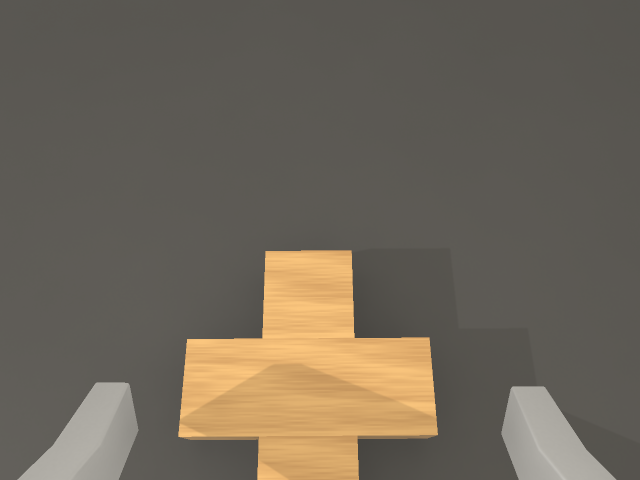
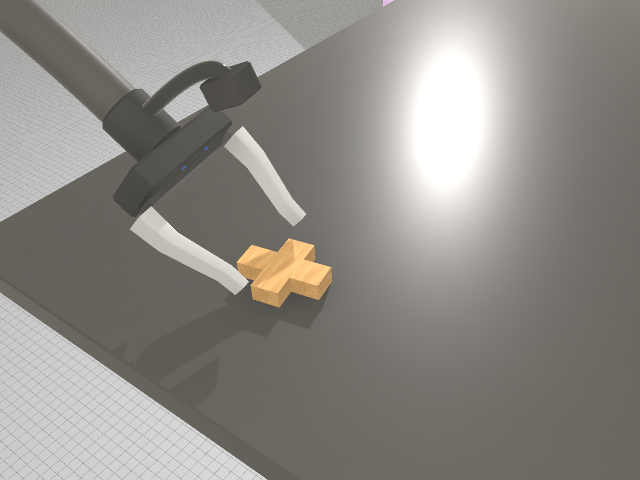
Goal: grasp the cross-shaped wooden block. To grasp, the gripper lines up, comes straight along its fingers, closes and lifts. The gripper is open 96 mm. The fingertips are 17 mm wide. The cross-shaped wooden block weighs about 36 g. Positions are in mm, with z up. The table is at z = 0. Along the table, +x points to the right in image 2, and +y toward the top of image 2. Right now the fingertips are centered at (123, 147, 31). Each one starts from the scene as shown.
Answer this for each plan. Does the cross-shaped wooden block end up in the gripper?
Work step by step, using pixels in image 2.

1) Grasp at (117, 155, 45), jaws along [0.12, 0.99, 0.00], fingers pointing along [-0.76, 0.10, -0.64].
Open fingertips: (255, 270) and (274, 204)
Their height above the table: 45 mm
Way in: clear.
Between the pads: nothing. They close 28 mm to the side of it.
Answer: No

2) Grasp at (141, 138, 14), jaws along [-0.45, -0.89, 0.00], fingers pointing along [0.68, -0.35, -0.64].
Open fingertips: (267, 306) and (317, 242)
Their height above the table: 14 mm
Way in: clear.
The fingers overlap it by 15 mm from their tips.
Width at the pads: 72 mm
Once gripped, the pads press on it head-on.
Weight: about 36 g
Center of mass: (284, 271)
The pads can hold that.
Answer: Yes

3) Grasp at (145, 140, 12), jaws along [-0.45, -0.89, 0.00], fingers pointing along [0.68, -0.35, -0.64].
Open fingertips: (272, 306) and (322, 242)
Their height above the table: 12 mm
Way in: clear.
The fingers overlap it by 18 mm from their tips.
Width at the pads: 72 mm
Once gripped, the pads press on it head-on.
Weight: about 36 g
Center of mass: (284, 271)
The pads can hold that.
Answer: Yes

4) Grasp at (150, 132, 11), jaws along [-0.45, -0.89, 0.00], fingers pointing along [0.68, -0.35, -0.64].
Open fingertips: (278, 312) and (327, 247)
Their height above the table: 11 mm
Way in: clear.
The fingers overlap it by 19 mm from their tips.
Width at the pads: 72 mm
Once gripped, the pads press on it head-on.
Weight: about 36 g
Center of mass: (284, 271)
The pads can hold that.
Answer: Yes
